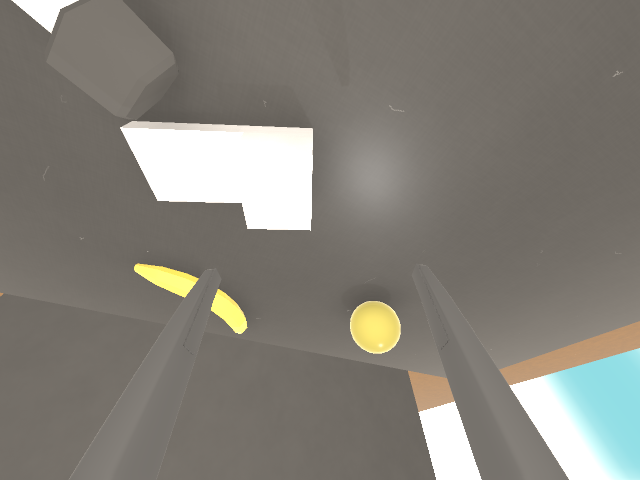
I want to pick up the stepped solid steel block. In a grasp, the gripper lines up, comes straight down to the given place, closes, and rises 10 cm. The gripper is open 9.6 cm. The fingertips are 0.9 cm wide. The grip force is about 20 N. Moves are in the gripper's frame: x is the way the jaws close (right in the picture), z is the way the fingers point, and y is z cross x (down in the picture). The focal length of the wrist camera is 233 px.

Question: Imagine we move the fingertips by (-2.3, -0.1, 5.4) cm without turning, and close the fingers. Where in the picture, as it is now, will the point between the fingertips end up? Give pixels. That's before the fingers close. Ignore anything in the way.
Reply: (280, 207)

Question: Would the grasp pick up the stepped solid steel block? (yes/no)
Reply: no
